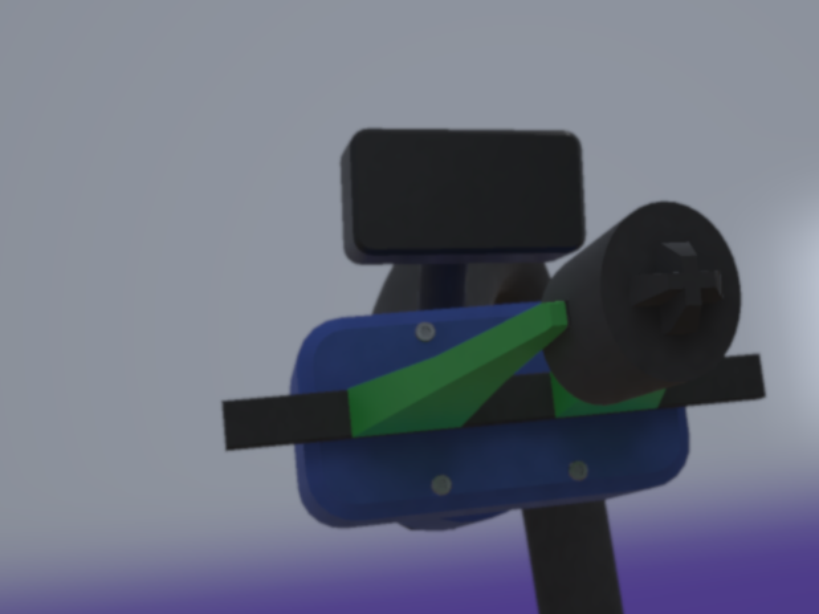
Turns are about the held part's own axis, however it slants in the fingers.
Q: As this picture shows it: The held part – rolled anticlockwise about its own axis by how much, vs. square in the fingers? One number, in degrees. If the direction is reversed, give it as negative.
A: -2
